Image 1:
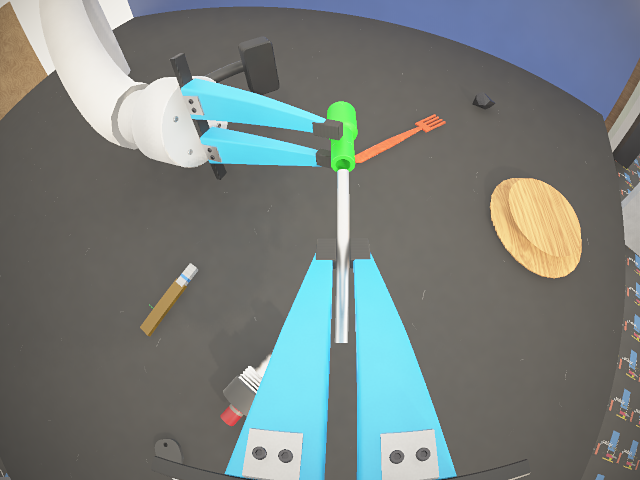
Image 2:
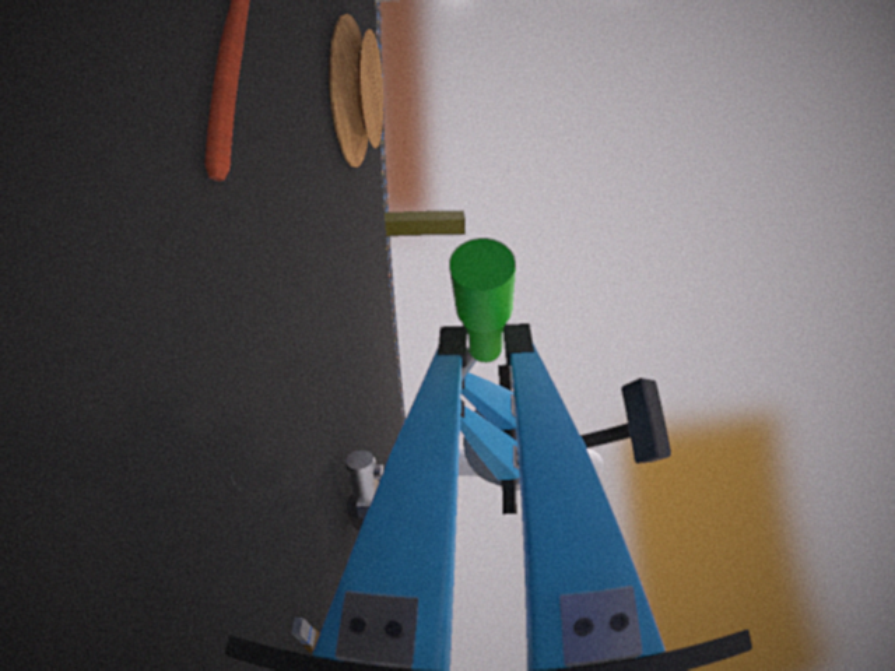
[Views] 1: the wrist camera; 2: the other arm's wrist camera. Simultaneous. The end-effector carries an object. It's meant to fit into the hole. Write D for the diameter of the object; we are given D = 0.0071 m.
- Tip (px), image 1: (343, 171)
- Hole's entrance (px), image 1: (343, 164)
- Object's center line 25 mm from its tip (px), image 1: (343, 210)
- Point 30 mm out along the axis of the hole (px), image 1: (344, 201)
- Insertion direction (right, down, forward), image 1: [0.04, -0.82, 0.57]
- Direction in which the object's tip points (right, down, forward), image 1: [0.03, -0.97, 0.26]
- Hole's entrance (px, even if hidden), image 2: (485, 348)
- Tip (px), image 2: (475, 350)
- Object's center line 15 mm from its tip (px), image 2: (465, 363)
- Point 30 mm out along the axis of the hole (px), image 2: (486, 374)
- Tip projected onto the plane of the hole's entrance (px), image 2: (475, 348)
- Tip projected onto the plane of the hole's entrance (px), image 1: (343, 170)
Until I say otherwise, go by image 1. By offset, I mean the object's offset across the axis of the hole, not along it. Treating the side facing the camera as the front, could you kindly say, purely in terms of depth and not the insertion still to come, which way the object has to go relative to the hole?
Toward the front
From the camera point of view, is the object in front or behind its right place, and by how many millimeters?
Behind, 5 mm
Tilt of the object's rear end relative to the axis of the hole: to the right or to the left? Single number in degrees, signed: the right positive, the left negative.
-1
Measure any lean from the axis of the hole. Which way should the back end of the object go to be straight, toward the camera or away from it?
Toward the camera, by 20°.
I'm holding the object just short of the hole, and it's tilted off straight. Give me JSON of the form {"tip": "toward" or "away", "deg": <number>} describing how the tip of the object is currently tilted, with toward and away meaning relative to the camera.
{"tip": "toward", "deg": 20}
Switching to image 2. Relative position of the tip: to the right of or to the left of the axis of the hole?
Left
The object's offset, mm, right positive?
-5 mm
